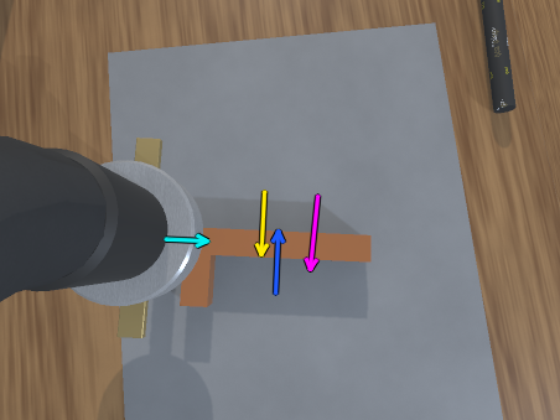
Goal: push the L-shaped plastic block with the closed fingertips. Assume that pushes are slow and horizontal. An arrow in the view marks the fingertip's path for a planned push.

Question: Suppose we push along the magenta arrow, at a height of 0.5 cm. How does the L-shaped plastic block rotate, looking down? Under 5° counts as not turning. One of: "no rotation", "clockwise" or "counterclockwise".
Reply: clockwise
